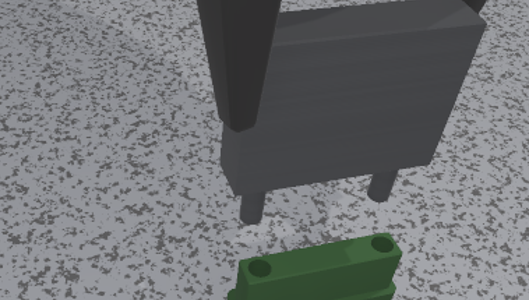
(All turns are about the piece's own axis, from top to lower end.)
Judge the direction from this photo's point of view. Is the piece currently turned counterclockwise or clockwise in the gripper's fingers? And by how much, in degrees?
Clockwise, 17°
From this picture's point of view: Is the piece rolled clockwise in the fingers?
Yes
